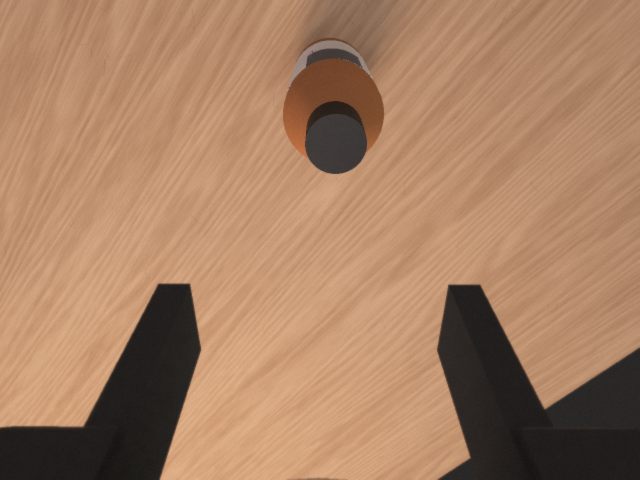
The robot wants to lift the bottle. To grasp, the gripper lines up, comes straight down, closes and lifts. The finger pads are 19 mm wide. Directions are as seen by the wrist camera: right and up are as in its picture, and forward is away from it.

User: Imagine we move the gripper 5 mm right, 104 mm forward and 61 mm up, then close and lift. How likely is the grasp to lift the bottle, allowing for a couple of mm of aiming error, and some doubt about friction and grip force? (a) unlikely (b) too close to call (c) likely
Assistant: b

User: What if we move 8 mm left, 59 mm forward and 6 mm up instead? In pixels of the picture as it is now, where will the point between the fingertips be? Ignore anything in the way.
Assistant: (297, 270)

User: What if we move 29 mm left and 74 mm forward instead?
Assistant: (243, 284)

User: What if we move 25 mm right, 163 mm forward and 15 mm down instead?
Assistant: (362, 296)

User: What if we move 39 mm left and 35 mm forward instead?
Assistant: (188, 297)
